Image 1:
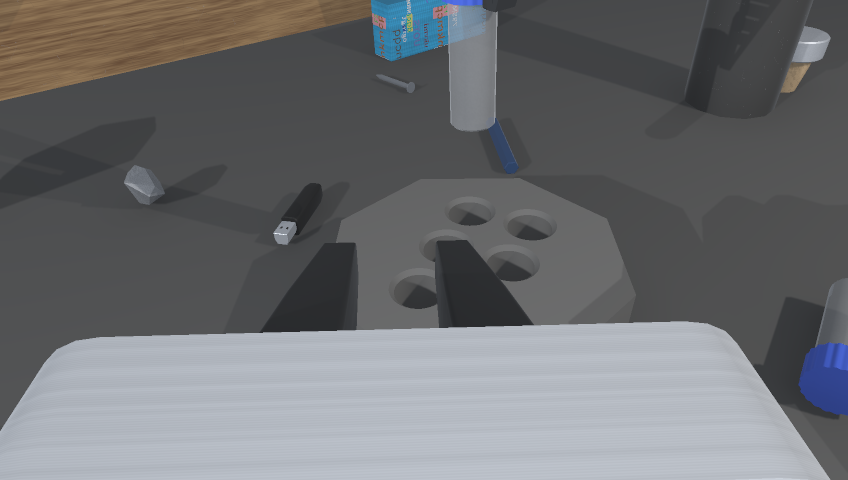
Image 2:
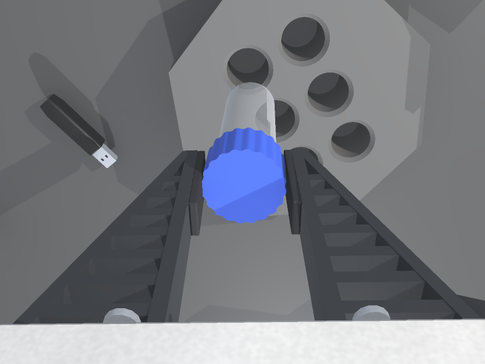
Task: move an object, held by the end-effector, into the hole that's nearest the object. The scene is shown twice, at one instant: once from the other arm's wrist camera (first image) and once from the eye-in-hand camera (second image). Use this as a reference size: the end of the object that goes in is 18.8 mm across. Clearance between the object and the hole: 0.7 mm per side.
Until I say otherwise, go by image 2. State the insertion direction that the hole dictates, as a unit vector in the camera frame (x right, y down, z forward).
[0.00, -0.50, 0.87]
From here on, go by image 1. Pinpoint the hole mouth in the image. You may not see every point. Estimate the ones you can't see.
(469, 210)
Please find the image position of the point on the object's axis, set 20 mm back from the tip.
(472, 77)
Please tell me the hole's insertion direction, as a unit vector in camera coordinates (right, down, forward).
[0.04, 0.79, 0.61]
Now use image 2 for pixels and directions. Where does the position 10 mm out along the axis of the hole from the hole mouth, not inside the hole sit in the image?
(248, 77)
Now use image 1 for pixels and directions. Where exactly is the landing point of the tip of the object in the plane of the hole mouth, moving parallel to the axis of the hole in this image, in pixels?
(470, 211)
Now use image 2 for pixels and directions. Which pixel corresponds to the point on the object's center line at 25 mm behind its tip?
(248, 130)
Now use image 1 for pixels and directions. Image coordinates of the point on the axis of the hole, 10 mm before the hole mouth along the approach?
(470, 192)
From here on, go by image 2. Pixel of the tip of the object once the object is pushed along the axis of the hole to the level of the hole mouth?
(248, 70)
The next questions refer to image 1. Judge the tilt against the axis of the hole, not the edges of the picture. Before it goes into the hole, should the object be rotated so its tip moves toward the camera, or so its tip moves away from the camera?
It should be rotated so its tip moves away from the camera.
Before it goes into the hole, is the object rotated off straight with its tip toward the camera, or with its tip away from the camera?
It's rotated with its tip toward the camera.
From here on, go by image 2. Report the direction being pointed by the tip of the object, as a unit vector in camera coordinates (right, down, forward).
[0.04, -0.49, 0.87]
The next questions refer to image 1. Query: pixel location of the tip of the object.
(472, 123)
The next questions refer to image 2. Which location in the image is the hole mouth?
(247, 70)
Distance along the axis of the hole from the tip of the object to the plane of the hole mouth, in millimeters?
45.3 mm
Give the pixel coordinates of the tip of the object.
(250, 104)
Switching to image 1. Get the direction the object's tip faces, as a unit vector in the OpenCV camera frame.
[0.06, 0.81, 0.58]
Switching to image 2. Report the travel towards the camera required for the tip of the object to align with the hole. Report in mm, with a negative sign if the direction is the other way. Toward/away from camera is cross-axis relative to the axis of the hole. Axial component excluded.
0.1
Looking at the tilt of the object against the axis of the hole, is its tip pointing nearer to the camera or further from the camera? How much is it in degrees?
0 degrees
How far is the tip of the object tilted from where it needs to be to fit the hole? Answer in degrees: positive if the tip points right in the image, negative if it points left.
+3°
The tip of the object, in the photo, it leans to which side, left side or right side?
right
